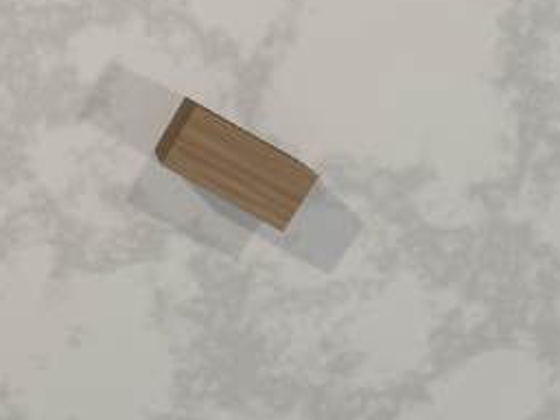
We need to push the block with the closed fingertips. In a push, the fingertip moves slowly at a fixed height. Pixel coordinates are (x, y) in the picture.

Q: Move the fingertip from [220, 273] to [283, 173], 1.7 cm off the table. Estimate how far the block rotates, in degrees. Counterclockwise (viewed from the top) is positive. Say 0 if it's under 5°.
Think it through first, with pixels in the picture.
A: In the picture, it goes mostly up.
The center of mass is at [232, 162].
The push's line passes right of the center of mass.
Pushing up, right of the center of mass, turns it counterclockwise.
Answer: 51
